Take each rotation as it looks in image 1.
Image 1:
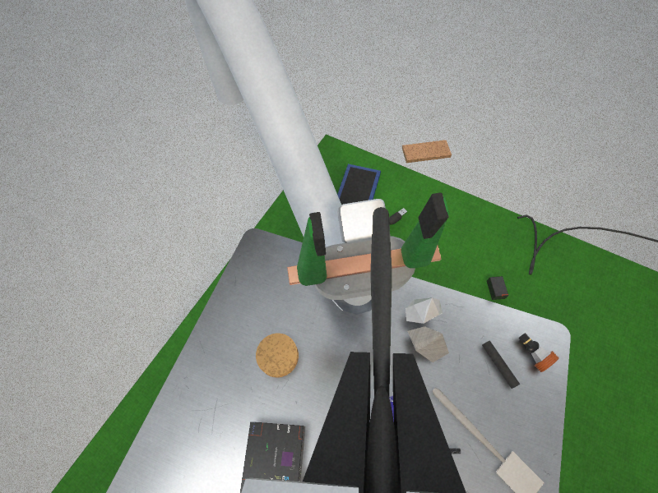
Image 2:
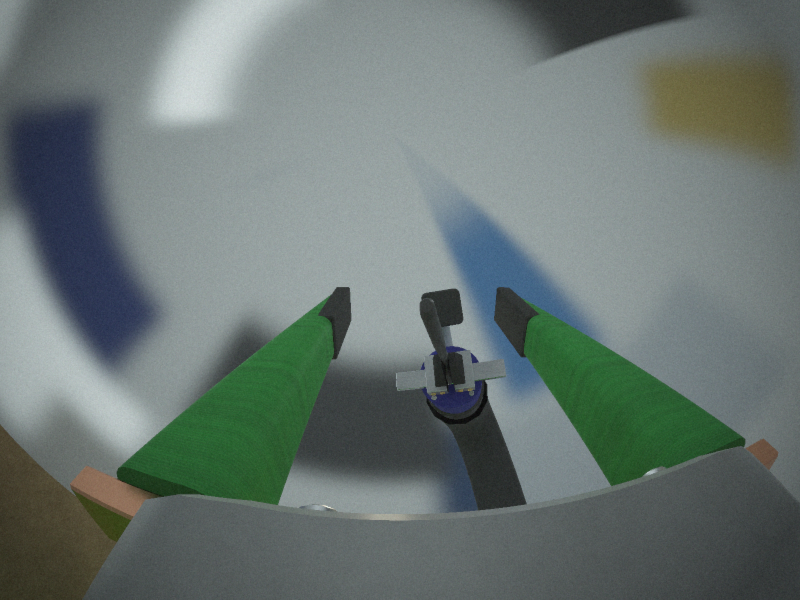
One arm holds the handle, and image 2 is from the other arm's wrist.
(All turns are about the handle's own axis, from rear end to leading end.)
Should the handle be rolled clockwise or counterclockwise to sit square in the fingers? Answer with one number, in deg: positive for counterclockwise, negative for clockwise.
0
